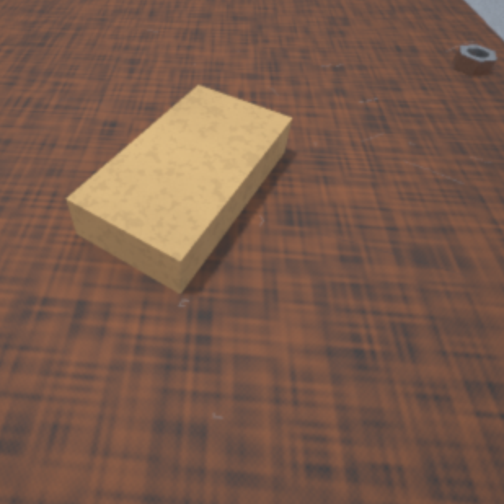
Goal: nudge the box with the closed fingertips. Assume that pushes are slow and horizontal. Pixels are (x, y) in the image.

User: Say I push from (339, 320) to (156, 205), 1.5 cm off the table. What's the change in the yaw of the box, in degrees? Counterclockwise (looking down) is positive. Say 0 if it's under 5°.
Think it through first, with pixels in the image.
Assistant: In the image, it goes mostly left.
The center of mass is at (190, 172). Projected to the push's height, it's at (191, 164).
The push's line passes below the center of mass.
Pushing left, below the center of mass, turns it clockwise.
Answer: -27
